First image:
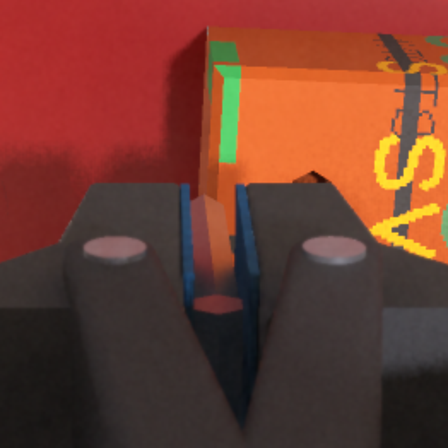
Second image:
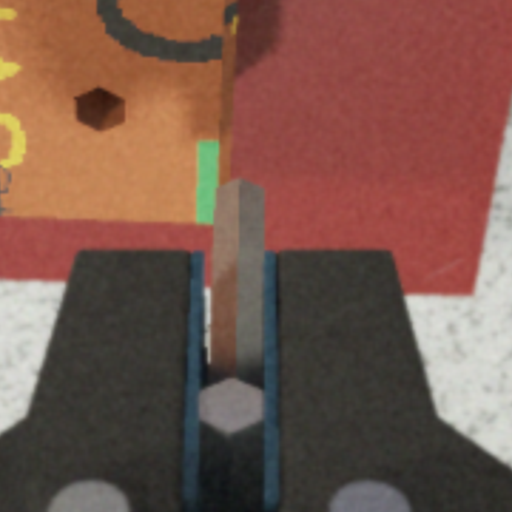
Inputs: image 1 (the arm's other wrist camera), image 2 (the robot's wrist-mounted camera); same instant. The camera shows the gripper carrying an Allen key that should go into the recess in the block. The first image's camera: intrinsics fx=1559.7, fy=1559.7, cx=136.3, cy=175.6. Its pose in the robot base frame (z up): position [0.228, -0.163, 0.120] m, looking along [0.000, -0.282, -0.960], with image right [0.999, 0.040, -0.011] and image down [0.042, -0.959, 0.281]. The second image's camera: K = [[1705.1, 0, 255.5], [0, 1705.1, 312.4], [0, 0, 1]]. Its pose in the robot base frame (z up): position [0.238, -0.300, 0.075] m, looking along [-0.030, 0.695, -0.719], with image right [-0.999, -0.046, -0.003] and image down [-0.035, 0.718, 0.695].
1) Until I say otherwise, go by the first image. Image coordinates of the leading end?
[203, 215]

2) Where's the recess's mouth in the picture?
[311, 192]

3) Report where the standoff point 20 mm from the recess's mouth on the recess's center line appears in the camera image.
[331, 252]

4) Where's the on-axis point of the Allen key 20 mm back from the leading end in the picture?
[211, 279]

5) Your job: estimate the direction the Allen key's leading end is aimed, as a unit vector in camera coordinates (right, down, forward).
[0.01, -0.26, 0.96]

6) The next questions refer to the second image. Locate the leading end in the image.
[240, 197]

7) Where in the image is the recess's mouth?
[100, 109]

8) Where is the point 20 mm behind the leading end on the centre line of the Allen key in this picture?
[236, 379]

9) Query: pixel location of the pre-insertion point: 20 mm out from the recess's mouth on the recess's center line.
[82, 269]

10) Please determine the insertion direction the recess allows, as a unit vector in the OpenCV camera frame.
[0.00, -0.70, 0.72]

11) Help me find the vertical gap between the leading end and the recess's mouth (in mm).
10.5

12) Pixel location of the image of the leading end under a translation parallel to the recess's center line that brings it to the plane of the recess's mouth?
[241, 117]

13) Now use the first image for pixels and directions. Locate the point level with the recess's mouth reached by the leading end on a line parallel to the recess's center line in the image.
[200, 185]

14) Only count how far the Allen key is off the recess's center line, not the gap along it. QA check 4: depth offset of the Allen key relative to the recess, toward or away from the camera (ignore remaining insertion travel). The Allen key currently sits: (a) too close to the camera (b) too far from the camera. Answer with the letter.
a

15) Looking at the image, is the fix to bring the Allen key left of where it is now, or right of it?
The fix is to bring it right.

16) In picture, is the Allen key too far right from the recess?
No

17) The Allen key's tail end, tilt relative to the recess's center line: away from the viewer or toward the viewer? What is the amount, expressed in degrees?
1° toward
